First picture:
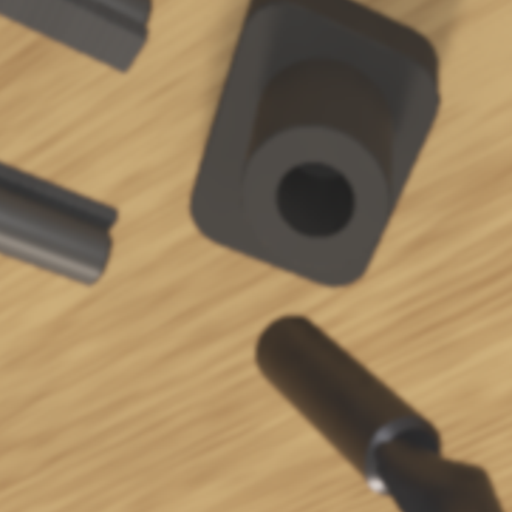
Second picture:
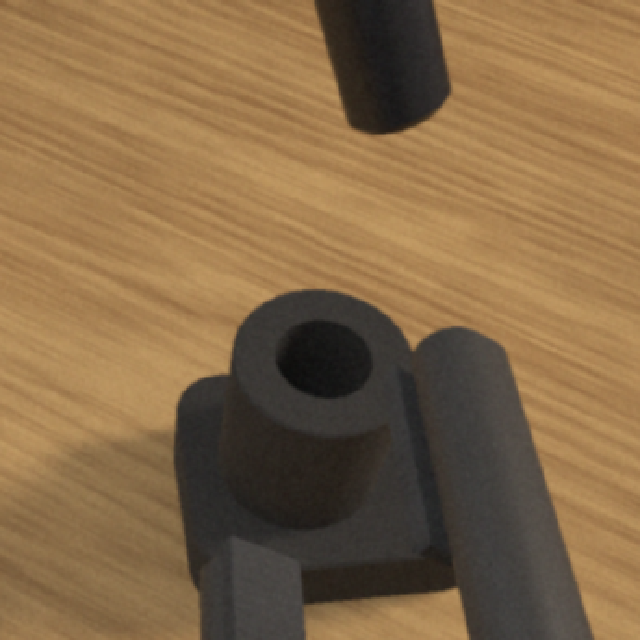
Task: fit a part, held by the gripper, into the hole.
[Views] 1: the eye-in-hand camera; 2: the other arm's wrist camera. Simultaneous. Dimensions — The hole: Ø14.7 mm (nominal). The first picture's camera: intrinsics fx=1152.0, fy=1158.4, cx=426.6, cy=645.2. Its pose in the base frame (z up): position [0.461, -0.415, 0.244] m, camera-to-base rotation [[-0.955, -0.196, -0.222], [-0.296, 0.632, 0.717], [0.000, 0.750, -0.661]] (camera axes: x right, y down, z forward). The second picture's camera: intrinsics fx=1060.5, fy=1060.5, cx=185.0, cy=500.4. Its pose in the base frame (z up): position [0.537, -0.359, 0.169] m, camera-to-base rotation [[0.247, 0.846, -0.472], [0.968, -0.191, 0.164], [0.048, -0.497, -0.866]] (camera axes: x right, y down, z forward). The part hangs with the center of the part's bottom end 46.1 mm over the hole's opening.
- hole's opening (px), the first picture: (315, 200)
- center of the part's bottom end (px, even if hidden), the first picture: (286, 347)
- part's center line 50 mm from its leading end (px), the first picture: (437, 488)
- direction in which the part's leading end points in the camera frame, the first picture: [-0.47, -0.54, 0.70]
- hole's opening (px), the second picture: (324, 358)
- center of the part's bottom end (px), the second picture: (400, 113)
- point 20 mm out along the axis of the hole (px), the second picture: (348, 266)
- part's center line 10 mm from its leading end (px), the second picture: (378, 24)
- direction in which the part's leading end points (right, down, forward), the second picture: [0.35, 0.71, 0.61]
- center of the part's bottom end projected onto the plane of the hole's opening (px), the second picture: (330, 365)
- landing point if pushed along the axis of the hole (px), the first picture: (306, 201)
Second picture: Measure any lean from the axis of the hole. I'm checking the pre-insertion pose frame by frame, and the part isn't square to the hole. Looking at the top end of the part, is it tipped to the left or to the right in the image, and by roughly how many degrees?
To the left, about 28°
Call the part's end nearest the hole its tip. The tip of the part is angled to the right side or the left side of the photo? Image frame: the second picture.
It is angled to the right side.
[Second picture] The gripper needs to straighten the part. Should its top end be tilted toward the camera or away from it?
toward
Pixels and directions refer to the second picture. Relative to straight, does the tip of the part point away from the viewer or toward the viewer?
toward
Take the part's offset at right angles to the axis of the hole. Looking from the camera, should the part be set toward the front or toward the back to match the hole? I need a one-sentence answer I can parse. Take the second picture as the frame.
It should be set toward the back.
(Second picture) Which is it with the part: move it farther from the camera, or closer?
Move it farther from the camera, 1 mm.
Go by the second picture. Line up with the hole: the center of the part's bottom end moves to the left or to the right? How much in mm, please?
left, 1 mm
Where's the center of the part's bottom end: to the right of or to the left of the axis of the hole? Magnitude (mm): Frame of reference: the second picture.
right, 1 mm
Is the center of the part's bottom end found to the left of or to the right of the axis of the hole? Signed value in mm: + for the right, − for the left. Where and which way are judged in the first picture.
-2
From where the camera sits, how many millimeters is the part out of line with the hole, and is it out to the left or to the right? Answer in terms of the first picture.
2 mm, to the left
